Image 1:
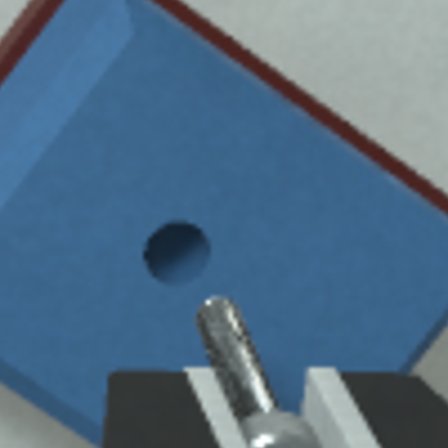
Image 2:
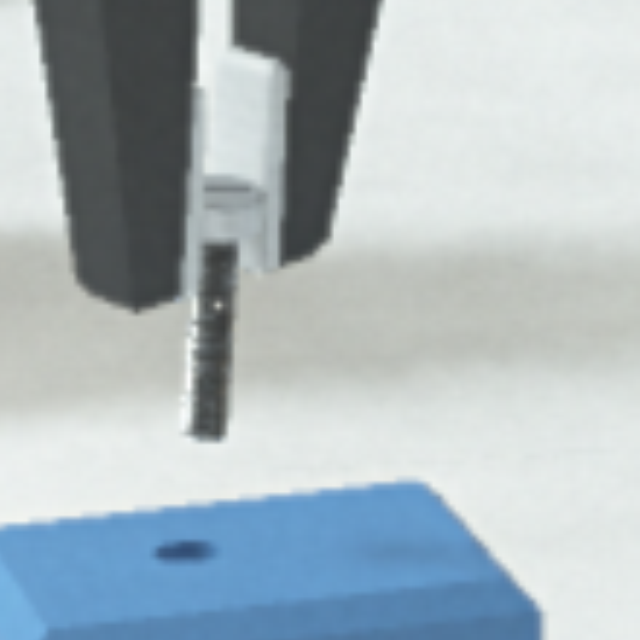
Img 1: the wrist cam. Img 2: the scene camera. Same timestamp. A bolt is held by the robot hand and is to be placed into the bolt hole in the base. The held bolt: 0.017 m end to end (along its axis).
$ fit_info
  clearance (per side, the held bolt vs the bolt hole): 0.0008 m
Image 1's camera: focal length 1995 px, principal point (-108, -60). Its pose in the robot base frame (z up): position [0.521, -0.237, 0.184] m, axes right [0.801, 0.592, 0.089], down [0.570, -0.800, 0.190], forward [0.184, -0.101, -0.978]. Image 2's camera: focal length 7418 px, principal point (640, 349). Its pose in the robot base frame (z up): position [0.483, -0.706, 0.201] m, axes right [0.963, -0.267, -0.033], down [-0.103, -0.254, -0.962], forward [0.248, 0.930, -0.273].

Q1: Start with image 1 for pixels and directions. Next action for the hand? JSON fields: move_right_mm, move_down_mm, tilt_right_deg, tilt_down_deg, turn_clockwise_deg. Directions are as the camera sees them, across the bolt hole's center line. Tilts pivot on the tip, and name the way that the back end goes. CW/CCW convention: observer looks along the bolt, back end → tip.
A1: {"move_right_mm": -0.8, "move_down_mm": -1.3, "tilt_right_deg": 2, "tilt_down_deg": -10, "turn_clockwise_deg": 0}
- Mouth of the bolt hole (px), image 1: (177, 253)
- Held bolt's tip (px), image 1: (217, 316)
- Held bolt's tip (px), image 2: (205, 434)
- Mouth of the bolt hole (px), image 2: (187, 551)
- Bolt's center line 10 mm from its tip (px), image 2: (213, 291)
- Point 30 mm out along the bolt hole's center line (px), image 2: (164, 101)
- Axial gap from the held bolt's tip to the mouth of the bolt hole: 8.0 mm
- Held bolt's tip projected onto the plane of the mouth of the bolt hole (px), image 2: (211, 552)
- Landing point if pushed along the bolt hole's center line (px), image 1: (188, 271)

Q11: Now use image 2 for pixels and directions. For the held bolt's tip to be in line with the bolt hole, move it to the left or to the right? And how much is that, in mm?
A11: 1.5 mm left

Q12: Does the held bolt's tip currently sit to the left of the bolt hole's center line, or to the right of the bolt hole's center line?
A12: Right
